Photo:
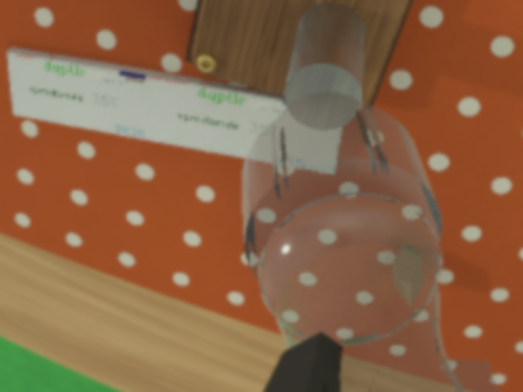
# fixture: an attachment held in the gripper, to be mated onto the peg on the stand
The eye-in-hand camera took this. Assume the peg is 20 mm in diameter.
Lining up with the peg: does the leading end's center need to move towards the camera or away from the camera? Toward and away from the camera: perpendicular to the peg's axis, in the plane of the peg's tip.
away
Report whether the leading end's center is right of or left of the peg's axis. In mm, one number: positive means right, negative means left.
+1.3
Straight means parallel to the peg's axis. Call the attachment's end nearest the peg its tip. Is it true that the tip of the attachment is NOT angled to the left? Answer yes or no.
no
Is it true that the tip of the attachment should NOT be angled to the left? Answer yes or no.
yes
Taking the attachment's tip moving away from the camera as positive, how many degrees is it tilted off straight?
3.2°
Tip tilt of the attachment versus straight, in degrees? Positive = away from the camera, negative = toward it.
+3.2°
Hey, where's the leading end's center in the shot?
(323, 138)
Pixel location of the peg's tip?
(322, 97)
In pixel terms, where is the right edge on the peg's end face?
(361, 101)
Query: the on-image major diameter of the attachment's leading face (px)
106 px
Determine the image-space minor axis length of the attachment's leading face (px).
90 px
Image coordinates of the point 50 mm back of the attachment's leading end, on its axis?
(353, 286)
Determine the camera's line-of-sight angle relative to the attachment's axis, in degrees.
32.6°
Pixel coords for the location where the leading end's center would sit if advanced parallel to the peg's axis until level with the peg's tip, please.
(328, 93)
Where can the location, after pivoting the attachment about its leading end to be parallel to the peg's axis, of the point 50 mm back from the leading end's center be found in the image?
(309, 295)
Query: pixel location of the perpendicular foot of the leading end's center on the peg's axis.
(317, 142)
